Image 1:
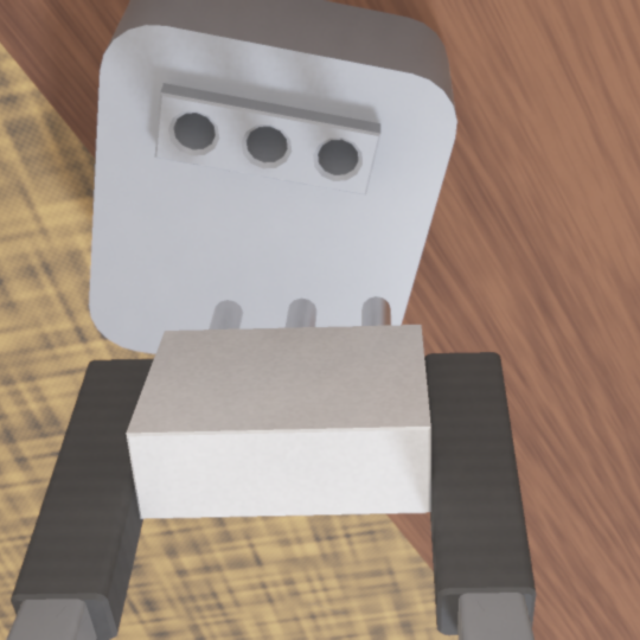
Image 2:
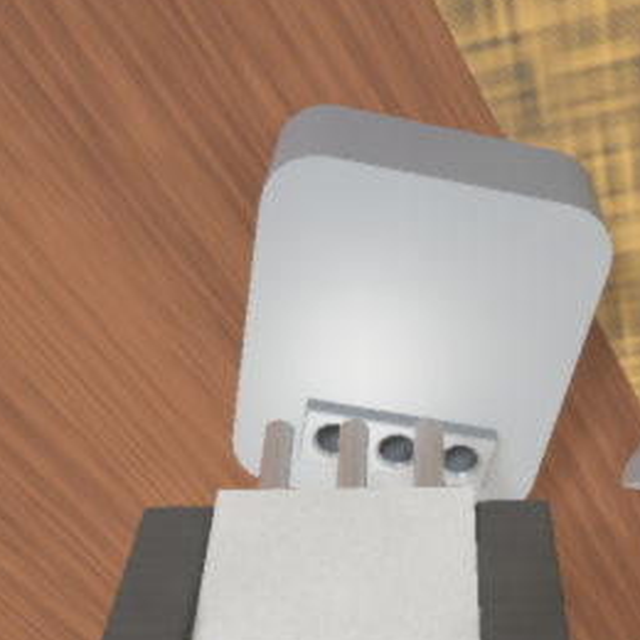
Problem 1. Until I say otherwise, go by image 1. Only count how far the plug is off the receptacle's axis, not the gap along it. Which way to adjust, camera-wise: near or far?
Near.
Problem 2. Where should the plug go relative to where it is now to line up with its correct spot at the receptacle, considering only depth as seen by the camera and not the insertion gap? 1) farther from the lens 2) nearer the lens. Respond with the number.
2
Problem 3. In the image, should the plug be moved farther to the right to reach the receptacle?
No
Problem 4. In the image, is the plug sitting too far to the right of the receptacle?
Yes
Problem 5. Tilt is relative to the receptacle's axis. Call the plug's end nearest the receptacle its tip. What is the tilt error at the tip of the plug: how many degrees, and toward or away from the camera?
11° away from the camera
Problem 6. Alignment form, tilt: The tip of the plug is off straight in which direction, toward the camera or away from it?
The tip is off straight by 11° away from the camera.
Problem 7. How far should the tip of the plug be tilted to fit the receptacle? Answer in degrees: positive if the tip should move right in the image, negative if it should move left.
-2°
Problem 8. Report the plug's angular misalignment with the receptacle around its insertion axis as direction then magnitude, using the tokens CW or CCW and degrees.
CCW 13
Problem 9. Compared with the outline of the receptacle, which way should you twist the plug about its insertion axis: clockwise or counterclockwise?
Twist it clockwise.
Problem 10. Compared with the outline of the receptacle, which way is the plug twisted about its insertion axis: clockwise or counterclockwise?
It's twisted counterclockwise.
